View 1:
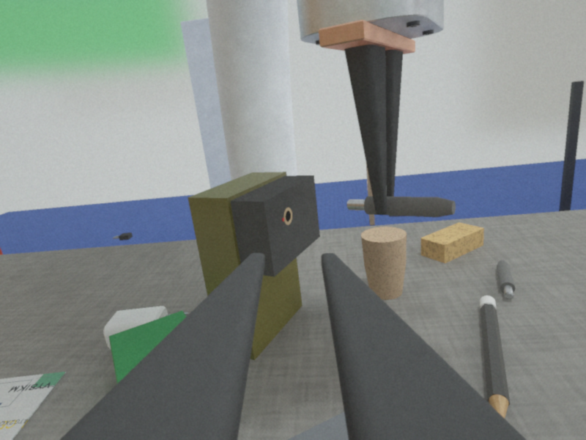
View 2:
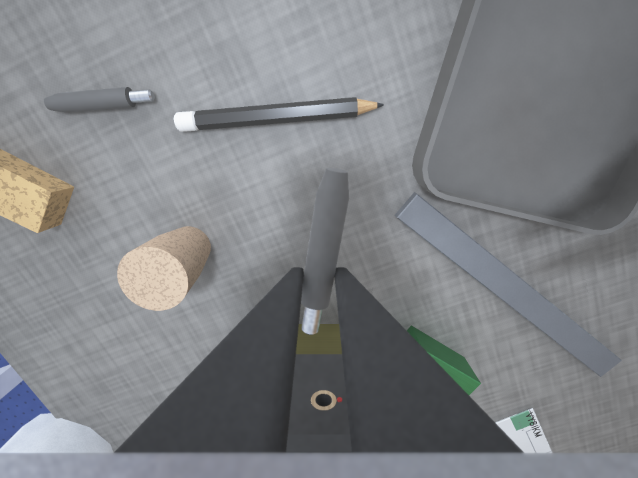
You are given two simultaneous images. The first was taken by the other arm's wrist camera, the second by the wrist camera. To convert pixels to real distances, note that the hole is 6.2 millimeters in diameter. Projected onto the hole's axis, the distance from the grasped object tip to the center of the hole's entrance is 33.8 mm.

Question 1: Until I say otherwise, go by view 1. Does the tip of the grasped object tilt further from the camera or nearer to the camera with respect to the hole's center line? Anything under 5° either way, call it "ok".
further
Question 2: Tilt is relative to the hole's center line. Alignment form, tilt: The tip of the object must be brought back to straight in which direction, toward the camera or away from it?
The tip must be brought back 9° toward the camera.
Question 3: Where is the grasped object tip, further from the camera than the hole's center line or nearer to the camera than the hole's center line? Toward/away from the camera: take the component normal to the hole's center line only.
further
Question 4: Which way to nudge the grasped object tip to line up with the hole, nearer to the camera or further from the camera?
nearer
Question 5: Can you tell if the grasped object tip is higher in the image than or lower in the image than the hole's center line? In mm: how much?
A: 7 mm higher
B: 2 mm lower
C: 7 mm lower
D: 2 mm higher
A
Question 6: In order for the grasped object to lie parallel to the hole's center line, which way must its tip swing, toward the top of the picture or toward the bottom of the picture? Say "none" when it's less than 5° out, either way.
none
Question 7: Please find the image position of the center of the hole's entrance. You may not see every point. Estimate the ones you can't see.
(288, 216)
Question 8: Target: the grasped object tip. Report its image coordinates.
(348, 204)
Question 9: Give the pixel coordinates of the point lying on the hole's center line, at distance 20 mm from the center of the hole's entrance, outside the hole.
(321, 217)
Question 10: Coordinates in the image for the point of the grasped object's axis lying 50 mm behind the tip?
(449, 207)
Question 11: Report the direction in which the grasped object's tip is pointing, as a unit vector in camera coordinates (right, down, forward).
[-0.80, -0.05, 0.60]
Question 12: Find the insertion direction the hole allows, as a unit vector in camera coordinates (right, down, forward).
[-0.88, -0.04, 0.47]
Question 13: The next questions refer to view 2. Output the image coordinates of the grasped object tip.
(309, 331)
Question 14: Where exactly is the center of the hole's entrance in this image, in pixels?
(323, 400)
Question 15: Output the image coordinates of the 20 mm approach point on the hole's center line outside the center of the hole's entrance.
(324, 354)
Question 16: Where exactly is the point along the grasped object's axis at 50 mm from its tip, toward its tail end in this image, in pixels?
(335, 176)
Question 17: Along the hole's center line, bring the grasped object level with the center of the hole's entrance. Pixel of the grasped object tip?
(310, 413)
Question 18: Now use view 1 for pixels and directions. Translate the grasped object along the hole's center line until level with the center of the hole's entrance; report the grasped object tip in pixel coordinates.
(290, 203)
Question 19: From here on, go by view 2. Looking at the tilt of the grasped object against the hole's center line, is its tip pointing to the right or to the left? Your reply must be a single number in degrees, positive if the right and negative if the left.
-9
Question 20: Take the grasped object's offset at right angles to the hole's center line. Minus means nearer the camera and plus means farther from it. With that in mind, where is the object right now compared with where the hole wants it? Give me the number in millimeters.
-6 mm
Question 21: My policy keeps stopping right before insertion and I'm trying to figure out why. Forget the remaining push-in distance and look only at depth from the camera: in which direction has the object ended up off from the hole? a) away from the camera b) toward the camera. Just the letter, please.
b
